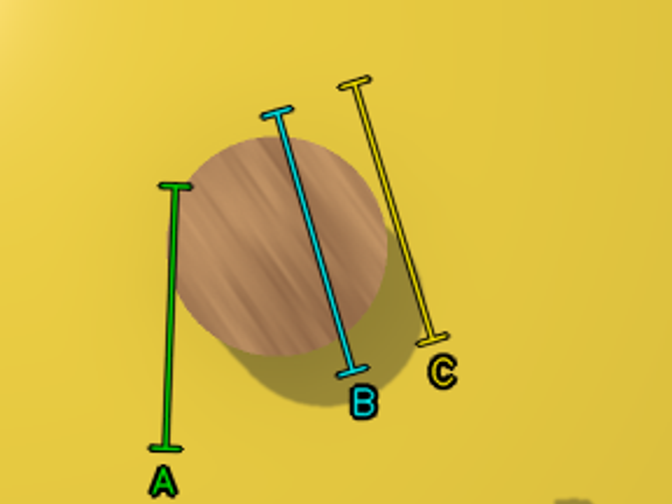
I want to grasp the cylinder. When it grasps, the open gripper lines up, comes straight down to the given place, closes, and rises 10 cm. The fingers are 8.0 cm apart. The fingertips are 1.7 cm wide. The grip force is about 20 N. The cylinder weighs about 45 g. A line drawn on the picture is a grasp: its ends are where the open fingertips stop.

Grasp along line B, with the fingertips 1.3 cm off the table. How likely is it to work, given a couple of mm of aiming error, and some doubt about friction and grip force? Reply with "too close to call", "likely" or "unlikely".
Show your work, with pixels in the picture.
Open fingertips: [277, 112] and [352, 371]
Way in: clear.
The fingers overlap it by 1.2 cm from their tips.
Width at the pads: 6.0 cm
Once gripped, the pads press on it about 5° from head-on.
Weight: about 45 g
Center of mass: [273, 247], 1.2 cm horizontally from the middle of where it's gripped
The pads can hold that.
Answer: likely
